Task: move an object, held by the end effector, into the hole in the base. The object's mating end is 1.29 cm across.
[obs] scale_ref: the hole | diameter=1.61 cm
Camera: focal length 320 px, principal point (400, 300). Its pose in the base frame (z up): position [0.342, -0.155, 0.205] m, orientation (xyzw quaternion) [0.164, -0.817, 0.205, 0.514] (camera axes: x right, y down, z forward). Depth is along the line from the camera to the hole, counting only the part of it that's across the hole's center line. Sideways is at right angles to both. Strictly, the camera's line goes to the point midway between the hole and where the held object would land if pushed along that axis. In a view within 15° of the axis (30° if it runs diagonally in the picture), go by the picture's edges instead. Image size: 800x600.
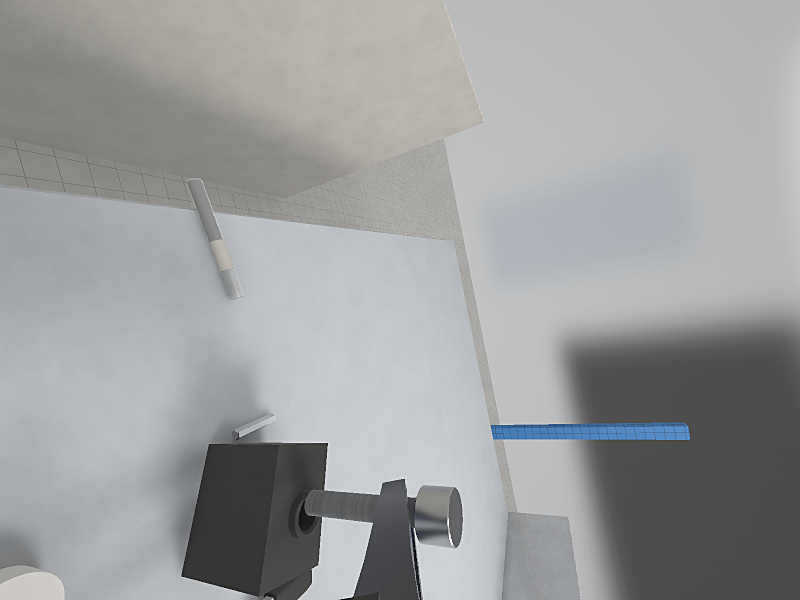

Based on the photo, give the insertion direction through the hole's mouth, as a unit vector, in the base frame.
[0.00, 0.00, -1.00]
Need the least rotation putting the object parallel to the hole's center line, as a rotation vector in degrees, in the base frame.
[0, 0, 0]
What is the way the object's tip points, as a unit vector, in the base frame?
[0.00, 0.00, -1.00]
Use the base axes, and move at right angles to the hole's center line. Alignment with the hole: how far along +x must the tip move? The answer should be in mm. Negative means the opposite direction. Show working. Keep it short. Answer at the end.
Move toward the bottom of the picture ≈ 5.9 mm, along [0.08, 1.00, 0.00]
Move to the far side ≈ 1.5 mm, along [-1.00, 0.08, 0.00]
x: 5.9 × 0.08 + 1.5 × -1.0 = -1.0 mm
=> -1.0
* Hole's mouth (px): (309, 514)
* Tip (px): (310, 502)
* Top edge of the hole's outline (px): (313, 498)
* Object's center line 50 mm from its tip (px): (386, 509)
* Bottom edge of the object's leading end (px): (308, 513)
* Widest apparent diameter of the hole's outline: 34 px
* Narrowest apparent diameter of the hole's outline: 17 px
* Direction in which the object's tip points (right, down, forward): [-0.91, 0.17, 0.39]
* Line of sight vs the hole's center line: 52 degrees
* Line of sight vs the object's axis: 52 degrees
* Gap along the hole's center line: 0.1 mm
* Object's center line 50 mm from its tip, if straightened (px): (386, 509)
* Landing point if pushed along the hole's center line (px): (310, 502)
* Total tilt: 0 degrees
